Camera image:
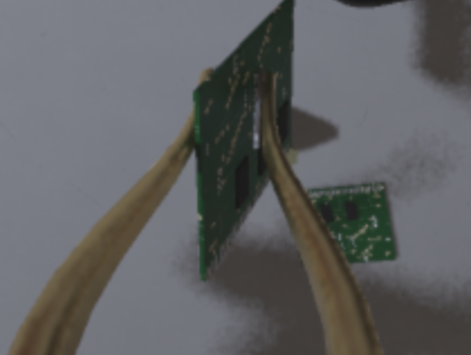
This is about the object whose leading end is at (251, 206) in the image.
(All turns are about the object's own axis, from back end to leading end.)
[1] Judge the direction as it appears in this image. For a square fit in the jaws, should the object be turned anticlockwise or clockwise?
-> anticlockwise
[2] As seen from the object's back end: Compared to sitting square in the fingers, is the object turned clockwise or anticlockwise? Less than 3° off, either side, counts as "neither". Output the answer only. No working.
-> clockwise
